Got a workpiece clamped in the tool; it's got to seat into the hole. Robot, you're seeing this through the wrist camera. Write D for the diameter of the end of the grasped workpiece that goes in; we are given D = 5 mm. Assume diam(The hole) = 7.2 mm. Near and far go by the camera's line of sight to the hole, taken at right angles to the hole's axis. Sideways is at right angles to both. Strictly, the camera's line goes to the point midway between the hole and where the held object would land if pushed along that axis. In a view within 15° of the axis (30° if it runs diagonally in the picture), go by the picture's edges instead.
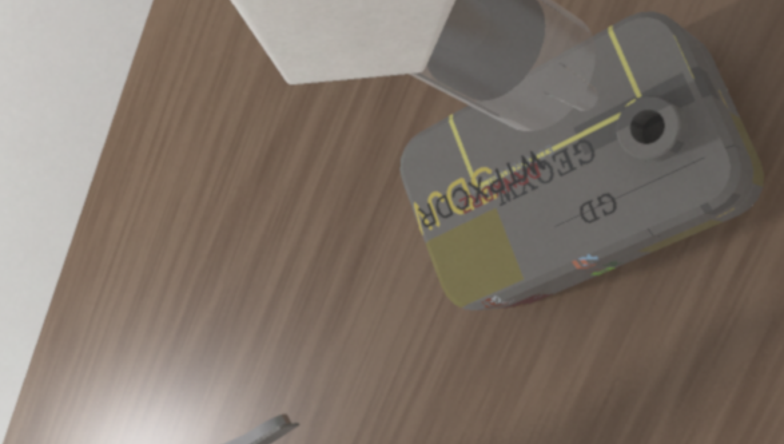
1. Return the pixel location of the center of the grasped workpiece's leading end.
(586, 98)

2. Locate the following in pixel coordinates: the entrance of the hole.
(647, 126)

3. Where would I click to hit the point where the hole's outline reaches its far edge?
(631, 120)

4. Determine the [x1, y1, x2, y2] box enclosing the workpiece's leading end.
[575, 86, 597, 110]

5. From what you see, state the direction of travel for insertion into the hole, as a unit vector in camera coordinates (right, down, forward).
[0.54, 0.02, 0.84]

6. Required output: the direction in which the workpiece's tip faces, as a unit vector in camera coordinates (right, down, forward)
[0.71, 0.23, 0.66]

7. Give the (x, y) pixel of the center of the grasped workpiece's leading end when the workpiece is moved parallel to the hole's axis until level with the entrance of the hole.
(678, 137)

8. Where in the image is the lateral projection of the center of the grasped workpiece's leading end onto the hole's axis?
(548, 85)

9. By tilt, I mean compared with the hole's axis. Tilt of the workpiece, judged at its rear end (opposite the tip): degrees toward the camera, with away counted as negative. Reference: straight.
-19°

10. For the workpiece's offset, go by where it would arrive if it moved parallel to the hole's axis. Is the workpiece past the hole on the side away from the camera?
No

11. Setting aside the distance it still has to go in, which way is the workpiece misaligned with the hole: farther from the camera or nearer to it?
Nearer

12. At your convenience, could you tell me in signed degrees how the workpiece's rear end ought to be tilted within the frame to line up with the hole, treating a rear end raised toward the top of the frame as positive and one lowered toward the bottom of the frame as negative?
-5°

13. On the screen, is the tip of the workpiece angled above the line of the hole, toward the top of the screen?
No
